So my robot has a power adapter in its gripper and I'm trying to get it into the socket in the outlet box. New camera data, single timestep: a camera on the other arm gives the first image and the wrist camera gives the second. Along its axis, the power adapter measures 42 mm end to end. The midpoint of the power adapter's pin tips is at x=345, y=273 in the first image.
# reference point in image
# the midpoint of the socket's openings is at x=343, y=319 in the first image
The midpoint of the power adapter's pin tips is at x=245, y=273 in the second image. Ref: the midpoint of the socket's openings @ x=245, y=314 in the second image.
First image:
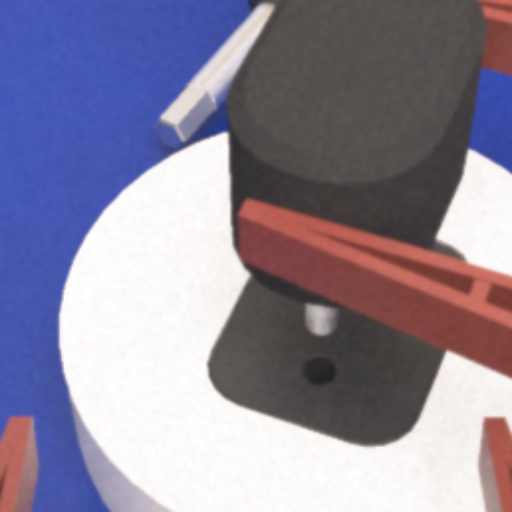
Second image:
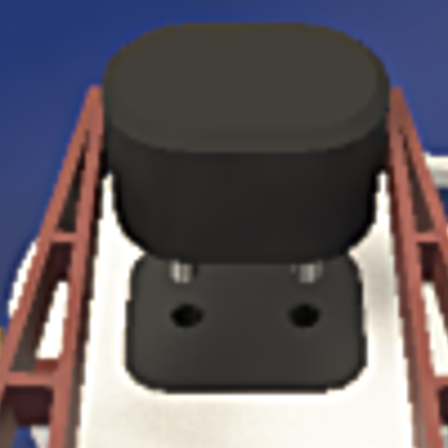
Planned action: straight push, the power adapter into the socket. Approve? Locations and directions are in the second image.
Yes. It's lined up and straight, so slide it straight in.
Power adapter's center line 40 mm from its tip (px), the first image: x=359, y=59
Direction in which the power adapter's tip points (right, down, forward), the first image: [0.01, 0.60, 0.80]
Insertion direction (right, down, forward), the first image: [0.01, 0.60, 0.80]
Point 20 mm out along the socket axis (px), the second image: x=245, y=234
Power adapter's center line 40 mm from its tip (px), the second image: x=245, y=82
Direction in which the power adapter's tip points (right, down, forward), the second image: [0.00, 0.79, 0.61]
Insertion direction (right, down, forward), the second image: [0.00, 0.79, 0.61]
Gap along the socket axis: 10.7 mm
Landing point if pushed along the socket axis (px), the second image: x=245, y=314
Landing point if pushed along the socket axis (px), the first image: x=342, y=319
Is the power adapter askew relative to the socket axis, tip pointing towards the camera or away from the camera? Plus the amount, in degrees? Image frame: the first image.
0°
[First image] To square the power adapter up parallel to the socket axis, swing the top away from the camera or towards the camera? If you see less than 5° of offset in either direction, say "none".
none
